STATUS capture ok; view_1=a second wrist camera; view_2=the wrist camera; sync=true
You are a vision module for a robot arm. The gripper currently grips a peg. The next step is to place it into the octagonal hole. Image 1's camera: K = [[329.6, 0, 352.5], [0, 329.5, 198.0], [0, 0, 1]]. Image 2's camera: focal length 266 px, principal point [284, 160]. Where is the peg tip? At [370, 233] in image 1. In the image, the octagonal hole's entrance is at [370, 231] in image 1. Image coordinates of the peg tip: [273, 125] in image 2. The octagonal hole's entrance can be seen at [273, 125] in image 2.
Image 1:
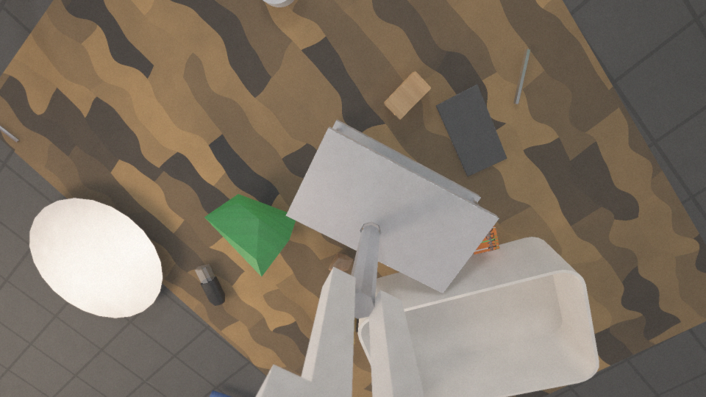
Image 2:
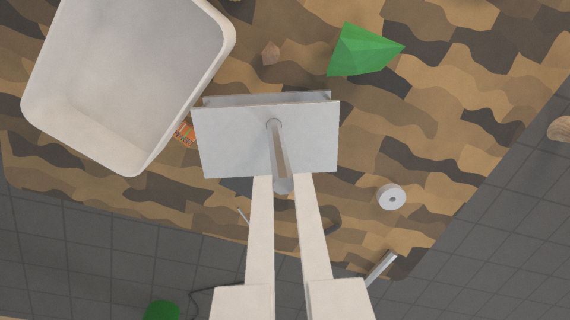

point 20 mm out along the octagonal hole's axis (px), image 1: [370, 244]
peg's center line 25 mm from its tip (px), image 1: [368, 247]
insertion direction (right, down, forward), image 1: [0.07, -0.34, 0.94]
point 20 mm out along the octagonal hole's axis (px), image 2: [273, 133]
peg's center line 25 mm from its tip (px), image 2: [275, 137]
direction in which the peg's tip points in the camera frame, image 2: [-0.10, -0.51, 0.86]
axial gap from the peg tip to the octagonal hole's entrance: 2.3 mm
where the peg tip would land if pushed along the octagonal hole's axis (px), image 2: [273, 124]
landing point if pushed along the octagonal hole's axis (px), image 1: [370, 232]

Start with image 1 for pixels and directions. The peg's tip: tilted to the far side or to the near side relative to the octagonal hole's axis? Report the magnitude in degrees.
5.5° to the far side

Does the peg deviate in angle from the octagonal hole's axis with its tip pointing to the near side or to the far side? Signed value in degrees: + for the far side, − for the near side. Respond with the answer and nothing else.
5.5

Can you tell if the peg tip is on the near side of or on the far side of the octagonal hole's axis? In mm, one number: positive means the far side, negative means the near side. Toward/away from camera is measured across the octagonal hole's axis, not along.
0.7

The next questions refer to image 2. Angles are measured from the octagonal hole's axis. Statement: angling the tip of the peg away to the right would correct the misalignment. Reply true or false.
true
